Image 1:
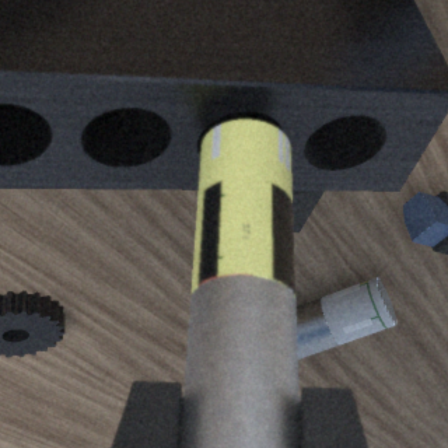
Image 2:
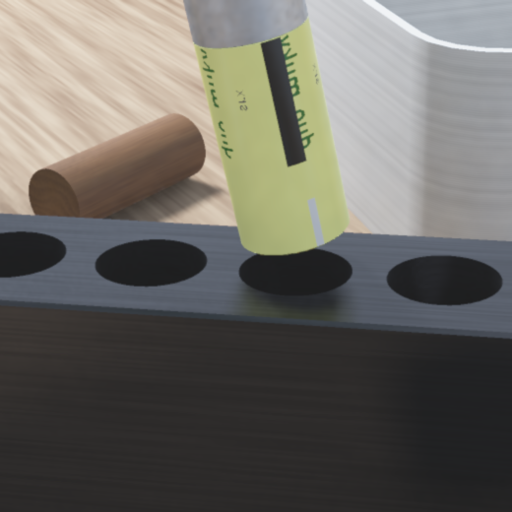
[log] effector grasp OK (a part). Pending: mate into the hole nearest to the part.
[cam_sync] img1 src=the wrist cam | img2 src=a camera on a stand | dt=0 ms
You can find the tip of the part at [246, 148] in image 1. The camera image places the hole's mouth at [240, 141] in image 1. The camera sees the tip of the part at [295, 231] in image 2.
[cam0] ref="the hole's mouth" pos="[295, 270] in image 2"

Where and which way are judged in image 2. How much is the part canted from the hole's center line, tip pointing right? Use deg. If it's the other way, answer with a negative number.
11

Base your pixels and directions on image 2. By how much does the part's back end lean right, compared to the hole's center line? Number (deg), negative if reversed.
-11
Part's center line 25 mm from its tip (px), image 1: [244, 252]
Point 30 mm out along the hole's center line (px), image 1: [267, 262]
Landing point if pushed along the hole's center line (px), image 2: [295, 260]
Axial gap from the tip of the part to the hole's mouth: 5.3 mm
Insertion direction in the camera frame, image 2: [0.02, 0.88, 0.48]

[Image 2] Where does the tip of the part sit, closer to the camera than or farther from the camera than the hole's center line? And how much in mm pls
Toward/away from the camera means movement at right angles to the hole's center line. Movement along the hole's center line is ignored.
4.0 mm farther
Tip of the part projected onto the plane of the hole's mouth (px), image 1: [241, 129]

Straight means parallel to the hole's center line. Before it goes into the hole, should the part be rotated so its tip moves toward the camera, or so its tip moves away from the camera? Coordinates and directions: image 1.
It should be rotated so its tip moves toward the camera.

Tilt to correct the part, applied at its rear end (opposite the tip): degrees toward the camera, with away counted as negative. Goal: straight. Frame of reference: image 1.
-2°

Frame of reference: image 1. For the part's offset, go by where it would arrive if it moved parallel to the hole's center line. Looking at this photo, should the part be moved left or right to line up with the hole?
It should be moved left.

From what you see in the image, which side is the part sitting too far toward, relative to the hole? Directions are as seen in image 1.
The right
